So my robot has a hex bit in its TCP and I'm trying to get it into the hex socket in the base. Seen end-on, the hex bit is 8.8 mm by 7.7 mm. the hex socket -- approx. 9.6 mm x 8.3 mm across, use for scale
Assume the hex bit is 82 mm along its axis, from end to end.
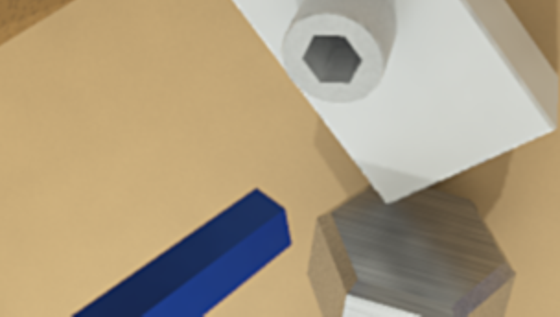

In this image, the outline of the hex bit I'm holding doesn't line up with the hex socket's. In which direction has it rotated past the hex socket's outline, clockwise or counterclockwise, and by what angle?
Clockwise, 21°.

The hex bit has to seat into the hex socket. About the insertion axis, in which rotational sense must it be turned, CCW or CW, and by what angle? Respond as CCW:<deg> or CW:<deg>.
CCW:21

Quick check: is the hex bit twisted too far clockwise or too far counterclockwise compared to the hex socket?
clockwise

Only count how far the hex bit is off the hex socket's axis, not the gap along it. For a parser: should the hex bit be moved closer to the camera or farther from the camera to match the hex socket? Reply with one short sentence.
It should be moved farther from the camera.

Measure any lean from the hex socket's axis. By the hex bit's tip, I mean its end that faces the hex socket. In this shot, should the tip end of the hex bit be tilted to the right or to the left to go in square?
It should be tilted to the left.
